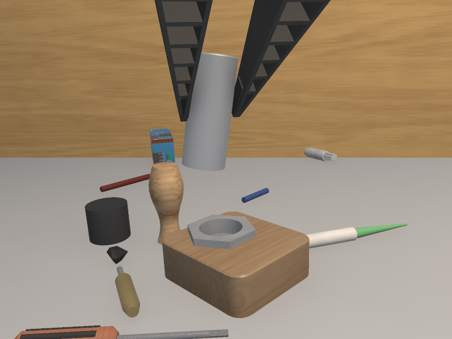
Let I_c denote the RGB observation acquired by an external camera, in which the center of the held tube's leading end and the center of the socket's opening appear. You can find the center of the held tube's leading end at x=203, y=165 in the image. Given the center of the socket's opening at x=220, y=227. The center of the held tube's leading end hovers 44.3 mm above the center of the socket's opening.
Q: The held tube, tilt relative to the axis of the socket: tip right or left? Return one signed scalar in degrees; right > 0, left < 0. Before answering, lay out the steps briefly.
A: Tip at x=203, y=165
50 mm back along its center line: x=211, y=92
If it were straight, that would be at x=199, y=92
The difference has a component of 12.1 px right
At about 1.51 px/mm, that's 12.1 / 1.51 = 8.0 mm
Its top leans asin(8.0 / 50) = 9° that way, so its tip points left
Answer: -9
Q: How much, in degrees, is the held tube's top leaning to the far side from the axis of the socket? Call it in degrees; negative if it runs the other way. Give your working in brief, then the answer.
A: If it were straight, the held tube would be seen about 75° from end-on
It's seen about 77° from end-on
Its top leans 77 - 75 = 2° to the far side, so its tip points to the near side
Answer: 2
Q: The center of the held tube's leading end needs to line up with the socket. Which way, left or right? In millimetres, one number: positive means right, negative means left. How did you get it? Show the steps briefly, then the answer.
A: Tip at x=203, y=165, socket at x=220, y=227
Gap along the axis ≈ 44.3 mm
Pushed straight in, it lands at x=206, y=224
Its miss has a component of 13.8 px left
Scale that way ≈ 1.4 px/mm
Offset = 13.8 / 1.4 = 9.9 mm
Answer: 9.9
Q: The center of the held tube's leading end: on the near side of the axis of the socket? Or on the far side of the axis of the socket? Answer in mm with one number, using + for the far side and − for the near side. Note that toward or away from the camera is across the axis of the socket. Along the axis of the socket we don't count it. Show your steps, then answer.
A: Tip at x=203, y=165, socket at x=220, y=227
Gap along the axis ≈ 44.3 mm
Pushed straight in, it lands at x=206, y=224
Its miss has a component of 3.3 px to the far side
Scale that way ≈ 0.56 px/mm
Offset = 3.3 / 0.56 = 5.9 mm
Answer: 5.9
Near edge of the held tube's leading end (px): x=203, y=170
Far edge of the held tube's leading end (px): x=203, y=160
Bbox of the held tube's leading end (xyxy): [181, 160, 224, 170]
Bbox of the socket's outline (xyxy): [199, 218, 242, 236]
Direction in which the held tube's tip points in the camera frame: [-0.12, 0.97, 0.22]
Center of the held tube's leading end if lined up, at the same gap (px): x=217, y=166
